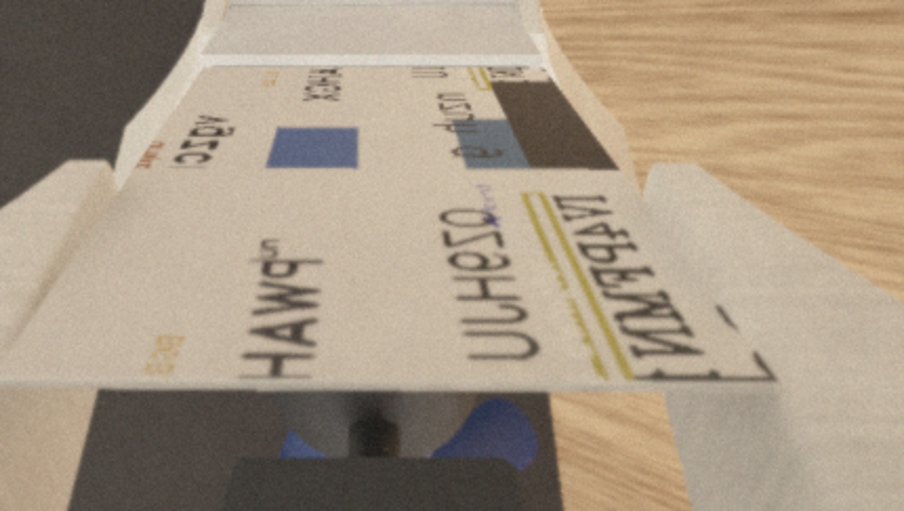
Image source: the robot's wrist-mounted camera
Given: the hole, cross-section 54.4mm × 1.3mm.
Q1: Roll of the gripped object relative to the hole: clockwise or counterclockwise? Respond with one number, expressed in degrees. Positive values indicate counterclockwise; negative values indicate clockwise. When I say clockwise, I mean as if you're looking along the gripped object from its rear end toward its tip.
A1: -1
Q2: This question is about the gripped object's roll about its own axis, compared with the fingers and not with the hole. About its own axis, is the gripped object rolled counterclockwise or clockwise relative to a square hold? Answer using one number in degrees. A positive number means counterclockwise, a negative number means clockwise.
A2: 0
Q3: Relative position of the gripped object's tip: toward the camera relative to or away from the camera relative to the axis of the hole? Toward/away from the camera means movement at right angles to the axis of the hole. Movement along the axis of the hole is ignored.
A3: toward
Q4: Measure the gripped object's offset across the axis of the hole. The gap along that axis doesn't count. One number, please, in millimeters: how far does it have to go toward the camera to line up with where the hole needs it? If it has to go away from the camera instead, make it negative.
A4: -3.4 mm
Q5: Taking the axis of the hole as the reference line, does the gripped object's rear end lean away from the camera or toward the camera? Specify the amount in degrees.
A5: toward, 3 degrees
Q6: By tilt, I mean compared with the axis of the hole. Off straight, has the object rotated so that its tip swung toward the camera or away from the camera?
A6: Away from the camera
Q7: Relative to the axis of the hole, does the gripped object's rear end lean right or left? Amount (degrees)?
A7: right, 1 degree
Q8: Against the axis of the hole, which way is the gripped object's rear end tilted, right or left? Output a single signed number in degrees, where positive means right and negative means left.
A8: 1
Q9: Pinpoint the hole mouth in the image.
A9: (369, 69)
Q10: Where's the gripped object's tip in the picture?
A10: (373, 69)
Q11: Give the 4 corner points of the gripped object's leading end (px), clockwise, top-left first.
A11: (212, 66), (534, 67), (534, 73), (212, 72)
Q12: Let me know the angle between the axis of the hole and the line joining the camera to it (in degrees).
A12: 17 degrees
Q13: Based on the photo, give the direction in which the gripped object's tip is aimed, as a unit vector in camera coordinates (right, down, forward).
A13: [0.01, -0.32, 0.95]
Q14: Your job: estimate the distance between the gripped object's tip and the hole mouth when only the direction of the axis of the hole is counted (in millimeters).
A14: 10.7 mm
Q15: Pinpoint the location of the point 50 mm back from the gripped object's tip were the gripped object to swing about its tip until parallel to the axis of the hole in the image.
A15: (370, 210)
